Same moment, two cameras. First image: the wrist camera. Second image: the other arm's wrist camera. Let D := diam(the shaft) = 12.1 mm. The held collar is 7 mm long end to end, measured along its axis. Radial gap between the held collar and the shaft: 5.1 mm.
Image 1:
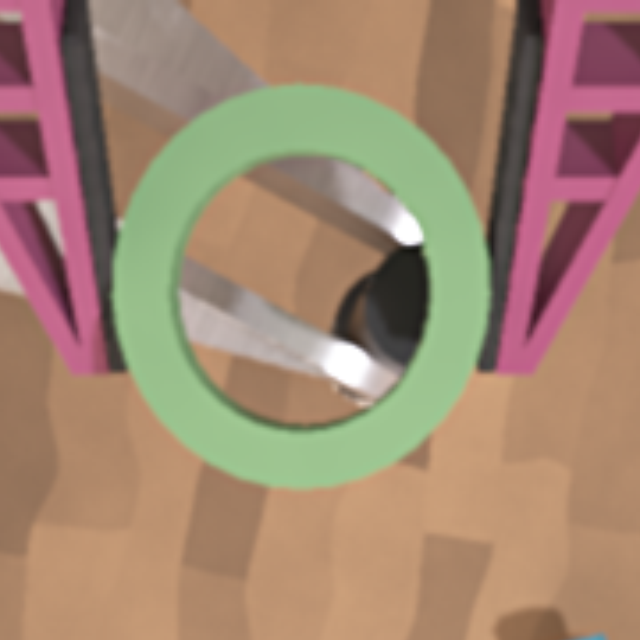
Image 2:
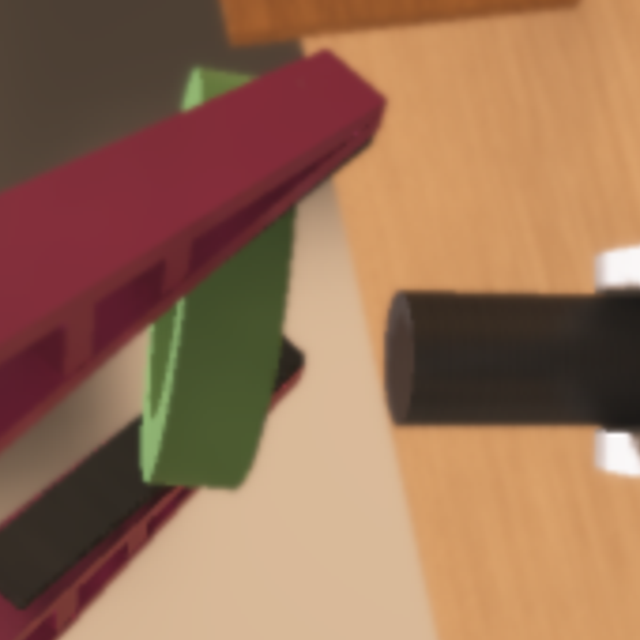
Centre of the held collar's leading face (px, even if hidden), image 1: (304, 294)
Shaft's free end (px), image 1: (426, 306)
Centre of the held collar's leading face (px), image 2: (259, 287)
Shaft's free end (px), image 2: (397, 358)
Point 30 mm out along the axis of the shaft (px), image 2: (40, 355)
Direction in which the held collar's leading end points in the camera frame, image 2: [0.95, 0.11, 0.29]
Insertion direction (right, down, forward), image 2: [0.96, 0.01, 0.29]
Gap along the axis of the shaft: 14 mm
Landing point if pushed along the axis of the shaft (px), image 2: (426, 291)
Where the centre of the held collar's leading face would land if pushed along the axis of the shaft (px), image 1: (304, 304)

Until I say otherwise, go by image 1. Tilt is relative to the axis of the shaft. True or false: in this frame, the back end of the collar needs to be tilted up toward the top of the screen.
True

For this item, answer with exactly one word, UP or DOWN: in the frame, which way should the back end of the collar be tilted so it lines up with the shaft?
UP

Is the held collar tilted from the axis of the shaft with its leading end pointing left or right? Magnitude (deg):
Right, 3°

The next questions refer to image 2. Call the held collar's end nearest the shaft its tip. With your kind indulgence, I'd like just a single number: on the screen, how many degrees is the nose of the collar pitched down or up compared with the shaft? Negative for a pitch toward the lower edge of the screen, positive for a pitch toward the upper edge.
-6°

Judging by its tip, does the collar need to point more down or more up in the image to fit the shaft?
up
